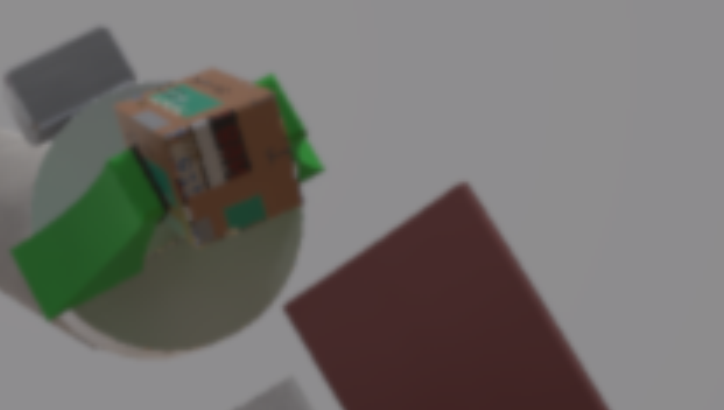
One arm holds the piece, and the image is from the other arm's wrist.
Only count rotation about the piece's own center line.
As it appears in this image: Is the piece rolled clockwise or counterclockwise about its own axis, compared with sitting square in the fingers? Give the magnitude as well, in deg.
Clockwise, 6.8°

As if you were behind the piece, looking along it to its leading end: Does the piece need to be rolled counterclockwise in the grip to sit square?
No

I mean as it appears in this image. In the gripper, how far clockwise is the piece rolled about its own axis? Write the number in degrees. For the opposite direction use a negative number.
6.8

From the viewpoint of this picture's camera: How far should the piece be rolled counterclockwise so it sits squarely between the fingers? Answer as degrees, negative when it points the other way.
6.8

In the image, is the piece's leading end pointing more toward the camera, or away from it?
Toward
